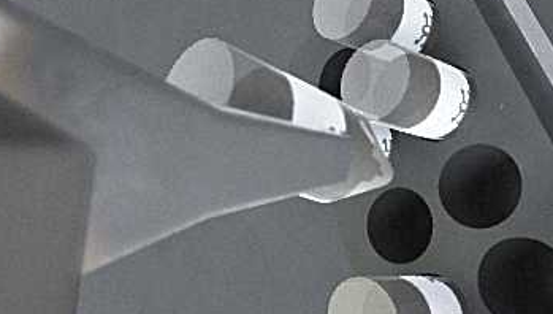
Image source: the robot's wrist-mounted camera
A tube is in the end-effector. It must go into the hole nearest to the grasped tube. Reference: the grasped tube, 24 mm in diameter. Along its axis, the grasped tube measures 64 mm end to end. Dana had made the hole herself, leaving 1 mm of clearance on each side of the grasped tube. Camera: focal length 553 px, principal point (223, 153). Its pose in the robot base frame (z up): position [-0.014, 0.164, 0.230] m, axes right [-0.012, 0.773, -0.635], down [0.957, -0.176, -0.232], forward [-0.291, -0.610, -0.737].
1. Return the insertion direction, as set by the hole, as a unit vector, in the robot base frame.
[-0.06, 0.21, -0.97]
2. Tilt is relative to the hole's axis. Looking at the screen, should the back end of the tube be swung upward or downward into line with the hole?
downward
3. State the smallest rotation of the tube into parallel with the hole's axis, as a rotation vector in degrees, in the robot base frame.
[3, 7, 1]
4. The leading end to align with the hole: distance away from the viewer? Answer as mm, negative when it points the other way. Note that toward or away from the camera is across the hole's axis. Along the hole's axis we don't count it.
-4
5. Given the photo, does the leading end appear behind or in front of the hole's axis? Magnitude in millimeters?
behind, 4 mm
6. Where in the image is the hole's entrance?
(477, 185)
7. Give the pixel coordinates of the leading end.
(383, 174)
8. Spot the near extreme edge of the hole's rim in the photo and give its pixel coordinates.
(521, 193)
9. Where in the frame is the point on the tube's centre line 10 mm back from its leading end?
(360, 165)
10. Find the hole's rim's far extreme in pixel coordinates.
(439, 179)
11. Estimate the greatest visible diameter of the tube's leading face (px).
23 px
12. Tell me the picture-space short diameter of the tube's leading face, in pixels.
19 px
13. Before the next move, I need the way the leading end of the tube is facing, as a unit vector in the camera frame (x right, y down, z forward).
[0.75, 0.26, 0.60]
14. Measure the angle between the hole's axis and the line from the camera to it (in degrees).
28°
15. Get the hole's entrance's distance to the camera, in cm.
18.5 cm
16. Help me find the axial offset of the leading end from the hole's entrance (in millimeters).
42 mm
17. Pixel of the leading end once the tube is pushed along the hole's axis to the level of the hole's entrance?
(465, 188)
